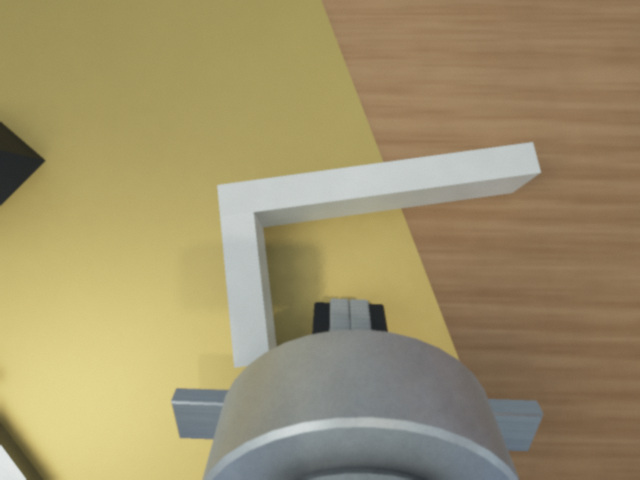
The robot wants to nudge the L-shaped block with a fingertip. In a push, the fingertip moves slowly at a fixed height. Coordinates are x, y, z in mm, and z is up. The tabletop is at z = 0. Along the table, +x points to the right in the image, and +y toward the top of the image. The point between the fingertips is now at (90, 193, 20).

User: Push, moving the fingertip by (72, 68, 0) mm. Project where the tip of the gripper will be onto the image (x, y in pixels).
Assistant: (501, 163)

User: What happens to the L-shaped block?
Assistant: It slides, and turns counterclockwise by about 10° (seen from above).

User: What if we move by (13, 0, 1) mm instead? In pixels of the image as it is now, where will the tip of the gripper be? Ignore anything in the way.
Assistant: (379, 309)
